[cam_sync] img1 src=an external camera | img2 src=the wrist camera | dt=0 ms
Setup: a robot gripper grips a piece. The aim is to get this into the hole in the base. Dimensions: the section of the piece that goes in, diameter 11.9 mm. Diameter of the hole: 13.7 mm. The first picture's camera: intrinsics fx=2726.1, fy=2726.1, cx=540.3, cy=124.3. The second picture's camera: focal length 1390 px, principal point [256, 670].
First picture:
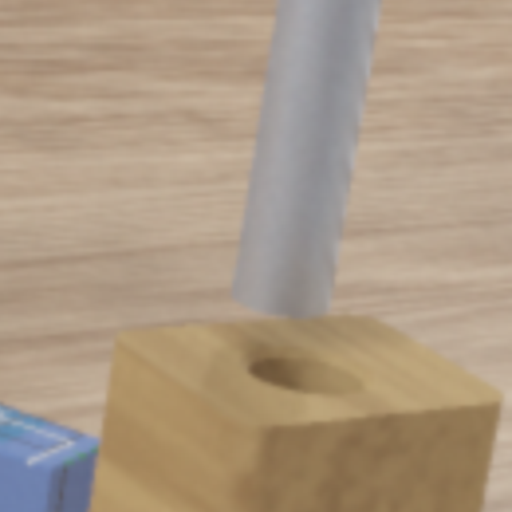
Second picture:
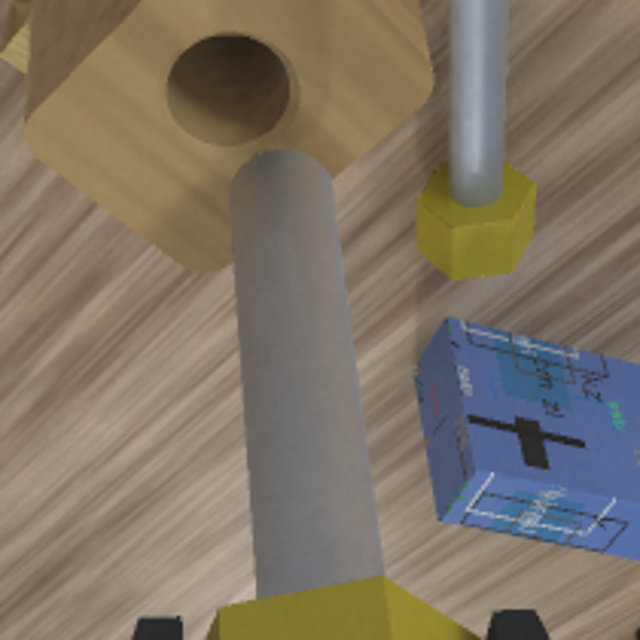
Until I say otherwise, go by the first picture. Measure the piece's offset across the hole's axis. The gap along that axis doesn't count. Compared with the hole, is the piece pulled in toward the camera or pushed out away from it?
Pushed out

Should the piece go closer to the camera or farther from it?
Closer

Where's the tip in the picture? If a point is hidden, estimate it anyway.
[280, 301]

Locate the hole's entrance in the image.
[307, 370]

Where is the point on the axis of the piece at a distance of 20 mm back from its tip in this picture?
[307, 140]

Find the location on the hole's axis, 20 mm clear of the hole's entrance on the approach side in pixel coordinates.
[335, 206]

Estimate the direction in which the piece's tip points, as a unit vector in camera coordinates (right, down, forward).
[-0.18, 0.96, 0.23]

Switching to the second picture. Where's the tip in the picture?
[280, 194]

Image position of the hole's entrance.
[228, 97]

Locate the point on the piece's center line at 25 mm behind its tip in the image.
[296, 350]

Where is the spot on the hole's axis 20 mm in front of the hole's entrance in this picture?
[237, 217]

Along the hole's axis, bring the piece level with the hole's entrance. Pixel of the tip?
[278, 168]

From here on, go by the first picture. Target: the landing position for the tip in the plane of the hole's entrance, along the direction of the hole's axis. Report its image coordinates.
[274, 337]

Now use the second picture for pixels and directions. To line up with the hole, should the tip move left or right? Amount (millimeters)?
4.8 mm left

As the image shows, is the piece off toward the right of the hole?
Yes
